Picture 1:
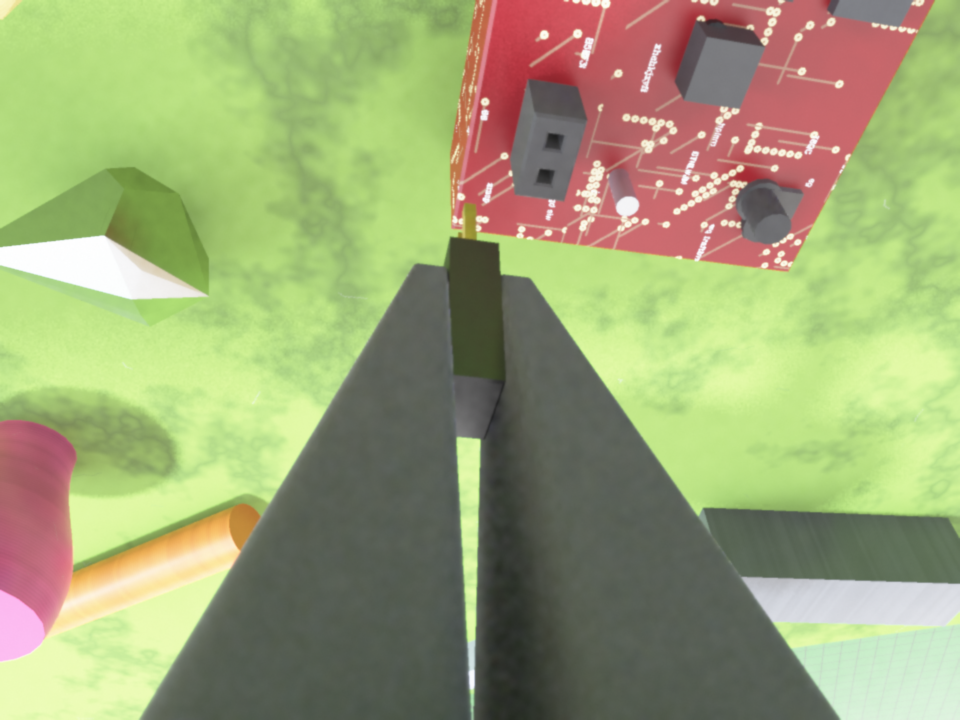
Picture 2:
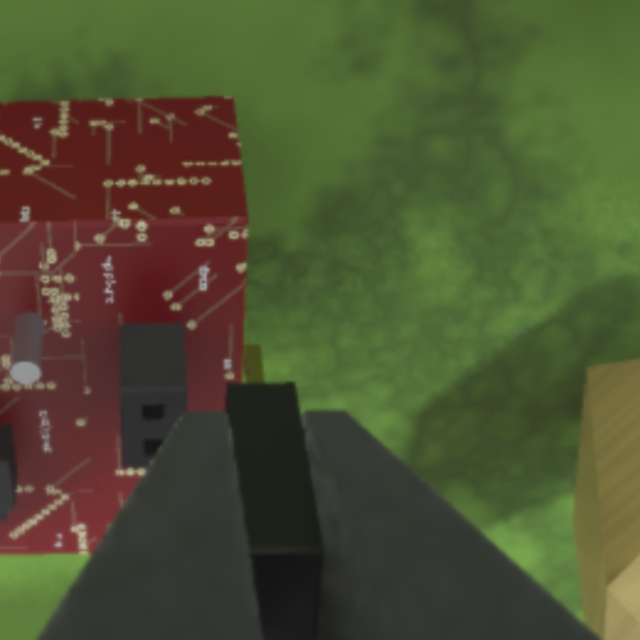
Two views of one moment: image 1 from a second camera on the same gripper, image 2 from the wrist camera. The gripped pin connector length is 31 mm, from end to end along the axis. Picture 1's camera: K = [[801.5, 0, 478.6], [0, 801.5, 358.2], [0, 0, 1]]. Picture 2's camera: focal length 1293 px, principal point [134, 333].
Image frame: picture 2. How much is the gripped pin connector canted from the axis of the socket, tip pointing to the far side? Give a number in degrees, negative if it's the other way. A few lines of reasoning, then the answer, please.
If it were straight, the gripped pin connector would be seen about 43° from end-on
It's seen about 35° from end-on
Its tail end leans 43 - 35 = 8° to the near side, so its tip points to the far side
=> +8

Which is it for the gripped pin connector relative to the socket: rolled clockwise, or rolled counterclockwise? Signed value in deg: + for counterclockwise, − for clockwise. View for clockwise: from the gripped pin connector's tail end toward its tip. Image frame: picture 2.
-1

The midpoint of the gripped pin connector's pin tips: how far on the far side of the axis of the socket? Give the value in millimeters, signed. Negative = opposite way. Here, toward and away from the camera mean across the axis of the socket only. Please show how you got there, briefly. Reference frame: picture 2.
Picture 2: tip at [250, 372], socket at [154, 431]
Picture 1: tip at [465, 222], socket at [550, 160]
Let g be the gap along the axis, d the offset away from picture 2's camera, and s the offset to the right in picture 2
s ≈ 10.0 mm
In picture 2 it looks -5.4 mm out along the axis: 0.71 g + 0.7 d - 0.04 s = -5.4
In picture 1 it looks 5.4 mm out along the axis: 0.5 g - 0.81 d - 0.31 s = 5.4
Solving: g = 2.1 mm, d = -9.2 mm
=> -9.2

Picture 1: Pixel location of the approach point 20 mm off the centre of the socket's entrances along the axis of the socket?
[568, 250]

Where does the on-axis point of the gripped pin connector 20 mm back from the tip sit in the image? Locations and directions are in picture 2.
[267, 510]

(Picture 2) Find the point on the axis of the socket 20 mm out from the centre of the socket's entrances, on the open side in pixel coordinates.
[157, 588]

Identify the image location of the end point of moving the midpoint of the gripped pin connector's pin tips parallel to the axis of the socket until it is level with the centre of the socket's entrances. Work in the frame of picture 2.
[249, 359]

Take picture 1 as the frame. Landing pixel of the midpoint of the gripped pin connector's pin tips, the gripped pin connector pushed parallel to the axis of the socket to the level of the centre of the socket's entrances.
[465, 214]
